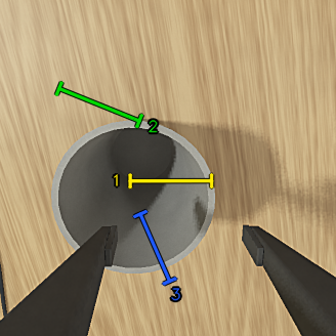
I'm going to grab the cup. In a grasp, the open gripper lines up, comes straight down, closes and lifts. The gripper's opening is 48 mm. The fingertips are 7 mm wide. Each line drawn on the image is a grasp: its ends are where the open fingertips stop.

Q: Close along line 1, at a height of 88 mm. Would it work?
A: Yes
